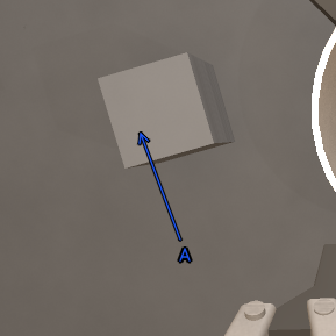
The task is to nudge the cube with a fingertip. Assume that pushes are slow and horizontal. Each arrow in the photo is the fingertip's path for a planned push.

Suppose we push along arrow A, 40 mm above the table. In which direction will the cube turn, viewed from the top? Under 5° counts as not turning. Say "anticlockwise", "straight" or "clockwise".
clockwise
